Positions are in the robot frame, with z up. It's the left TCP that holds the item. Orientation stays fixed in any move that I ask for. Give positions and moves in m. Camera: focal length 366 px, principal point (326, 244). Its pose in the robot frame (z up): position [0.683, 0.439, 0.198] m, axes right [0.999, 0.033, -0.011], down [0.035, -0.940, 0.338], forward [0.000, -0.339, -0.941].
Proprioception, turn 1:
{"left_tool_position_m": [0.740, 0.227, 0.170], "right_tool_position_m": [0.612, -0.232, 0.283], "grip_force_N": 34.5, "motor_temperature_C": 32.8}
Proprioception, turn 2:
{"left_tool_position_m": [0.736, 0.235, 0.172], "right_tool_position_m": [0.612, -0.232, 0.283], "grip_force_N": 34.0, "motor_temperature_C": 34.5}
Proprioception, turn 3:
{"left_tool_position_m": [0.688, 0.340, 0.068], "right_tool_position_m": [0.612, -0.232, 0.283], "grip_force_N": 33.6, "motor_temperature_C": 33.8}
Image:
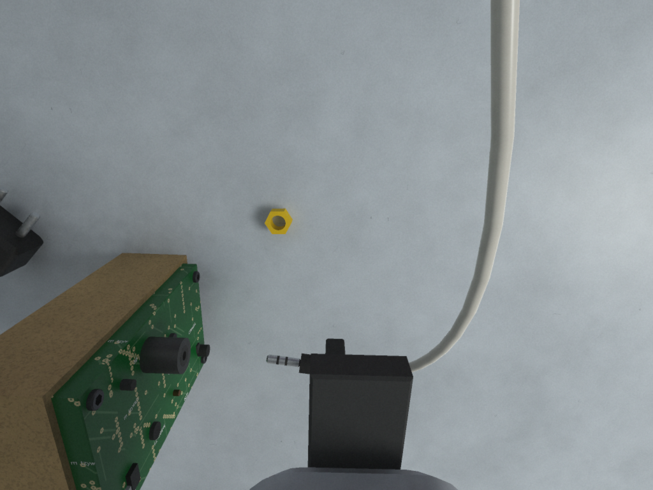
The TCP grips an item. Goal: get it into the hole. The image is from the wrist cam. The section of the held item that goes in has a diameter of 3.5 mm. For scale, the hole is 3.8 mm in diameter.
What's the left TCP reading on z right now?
0.068
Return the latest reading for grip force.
33.6 N
